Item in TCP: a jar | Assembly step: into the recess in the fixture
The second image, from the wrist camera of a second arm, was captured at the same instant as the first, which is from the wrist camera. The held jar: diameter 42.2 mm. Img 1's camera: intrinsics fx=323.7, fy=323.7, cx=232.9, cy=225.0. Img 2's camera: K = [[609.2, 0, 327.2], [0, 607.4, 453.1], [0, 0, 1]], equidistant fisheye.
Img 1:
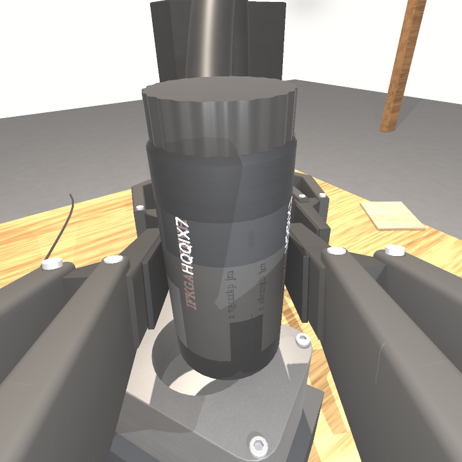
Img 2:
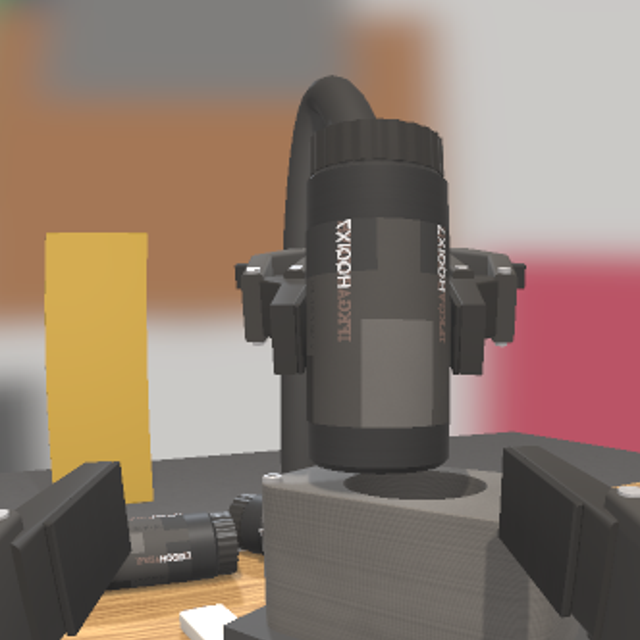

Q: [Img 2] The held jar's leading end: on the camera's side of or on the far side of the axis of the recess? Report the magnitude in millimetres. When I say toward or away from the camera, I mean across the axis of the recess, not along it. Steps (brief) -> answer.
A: Img 2: lower end at (378, 462), recess at (415, 483)
Img 1: lower end at (228, 336), recess at (203, 346)
Let g be the gap along the axis, d the offset away from img 2's camera, and s the offset to the right in img 2
s ≈ -11.2 mm
In img 2 it looks 6.1 mm out along the axis: 0.98 g + 0.21 d + 0.01 s = 6.1
In img 1 it looks 2.6 mm out along the axis: 0.62 g - 0.78 d + 0.11 s = 2.6
Solving: g = 6.3 mm, d = 0.1 mm
Answer: far side, 0.1 mm
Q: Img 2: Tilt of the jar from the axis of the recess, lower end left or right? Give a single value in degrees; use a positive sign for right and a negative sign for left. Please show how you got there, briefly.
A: Lower end at (378, 462)
50 mm back along its center line: (378, 294)
If it were straight, that would be at (378, 294)
The difference has a component of 0.0 px right
At about 3.41 px/mm, that's 0.0 / 3.41 = 0.0 mm
Its upper end leans asin(0.0 / 50) = 0° that way
Answer: 0
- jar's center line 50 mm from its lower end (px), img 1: (225, 237)
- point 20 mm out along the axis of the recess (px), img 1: (199, 313)
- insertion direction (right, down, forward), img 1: [0.02, 0.85, 0.53]
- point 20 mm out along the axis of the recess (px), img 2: (416, 416)
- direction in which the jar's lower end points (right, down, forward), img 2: [0.01, 0.99, 0.16]
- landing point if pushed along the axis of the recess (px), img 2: (377, 482)
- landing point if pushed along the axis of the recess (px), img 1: (229, 346)
